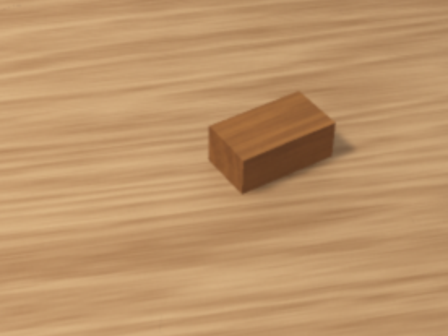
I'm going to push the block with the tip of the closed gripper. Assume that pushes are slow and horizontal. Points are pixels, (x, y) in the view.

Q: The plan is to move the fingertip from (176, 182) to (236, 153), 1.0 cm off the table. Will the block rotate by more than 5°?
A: No
